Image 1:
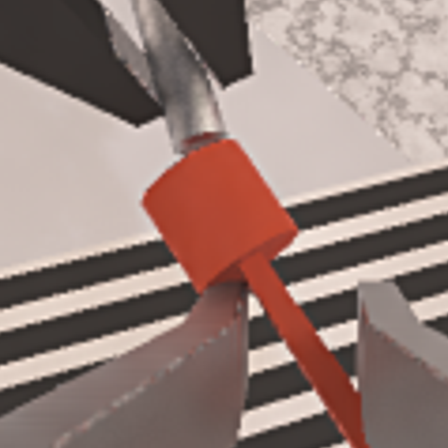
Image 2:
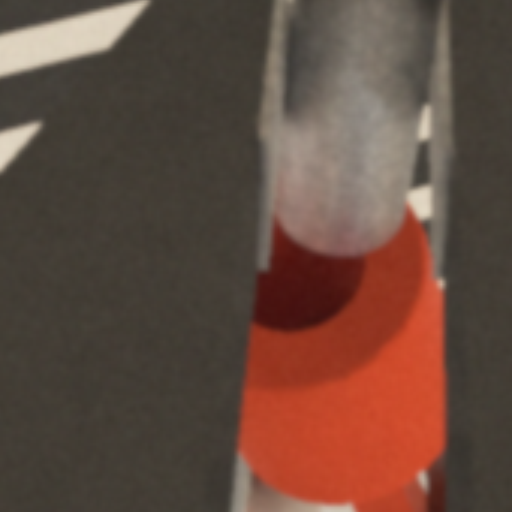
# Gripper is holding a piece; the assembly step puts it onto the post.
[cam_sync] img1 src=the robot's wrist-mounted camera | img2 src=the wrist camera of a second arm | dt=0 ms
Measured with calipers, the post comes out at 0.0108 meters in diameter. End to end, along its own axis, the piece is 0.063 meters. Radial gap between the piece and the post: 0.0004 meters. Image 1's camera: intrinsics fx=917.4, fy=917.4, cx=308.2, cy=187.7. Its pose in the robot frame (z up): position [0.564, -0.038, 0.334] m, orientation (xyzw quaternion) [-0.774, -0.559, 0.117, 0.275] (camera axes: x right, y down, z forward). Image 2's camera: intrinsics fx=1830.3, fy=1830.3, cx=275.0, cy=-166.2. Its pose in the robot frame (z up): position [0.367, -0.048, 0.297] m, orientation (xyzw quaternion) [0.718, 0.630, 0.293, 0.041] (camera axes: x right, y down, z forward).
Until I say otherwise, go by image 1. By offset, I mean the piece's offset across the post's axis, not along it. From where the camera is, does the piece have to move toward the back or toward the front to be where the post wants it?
back
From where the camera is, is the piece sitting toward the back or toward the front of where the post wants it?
front
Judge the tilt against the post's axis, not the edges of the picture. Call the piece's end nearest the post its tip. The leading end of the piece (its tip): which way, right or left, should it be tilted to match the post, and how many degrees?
Right, 16°
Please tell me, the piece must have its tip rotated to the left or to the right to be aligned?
To the right.
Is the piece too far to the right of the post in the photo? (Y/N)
N
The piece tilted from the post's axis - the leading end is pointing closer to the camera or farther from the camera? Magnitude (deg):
0°
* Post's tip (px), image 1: (202, 148)
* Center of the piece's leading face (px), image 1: (190, 173)
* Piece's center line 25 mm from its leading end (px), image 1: (263, 282)
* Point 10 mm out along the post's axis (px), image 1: (216, 196)
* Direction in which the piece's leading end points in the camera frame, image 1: [-0.56, -0.80, 0.21]
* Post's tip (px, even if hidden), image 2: (337, 207)
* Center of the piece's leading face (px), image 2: (295, 267)
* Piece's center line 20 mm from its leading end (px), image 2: (342, 383)
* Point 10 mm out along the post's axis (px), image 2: (327, 278)
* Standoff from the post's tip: 5 mm
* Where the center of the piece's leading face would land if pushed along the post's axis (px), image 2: (299, 231)
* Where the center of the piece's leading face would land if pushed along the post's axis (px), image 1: (183, 150)
